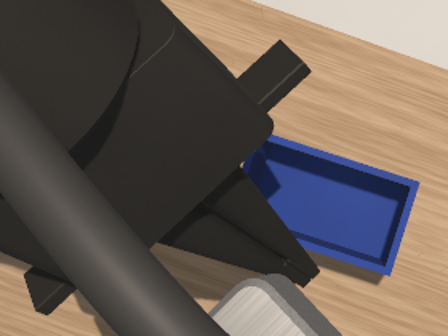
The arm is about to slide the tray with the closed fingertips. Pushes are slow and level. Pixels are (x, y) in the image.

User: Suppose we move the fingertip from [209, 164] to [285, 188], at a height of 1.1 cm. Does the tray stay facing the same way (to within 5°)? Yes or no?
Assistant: Yes
